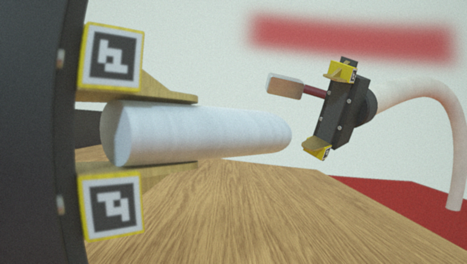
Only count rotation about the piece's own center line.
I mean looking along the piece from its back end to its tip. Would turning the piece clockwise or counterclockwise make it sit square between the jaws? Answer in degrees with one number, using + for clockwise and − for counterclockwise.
-7
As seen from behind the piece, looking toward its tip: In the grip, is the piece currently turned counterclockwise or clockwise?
Clockwise
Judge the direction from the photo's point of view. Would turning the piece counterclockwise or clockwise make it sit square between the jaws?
Counterclockwise
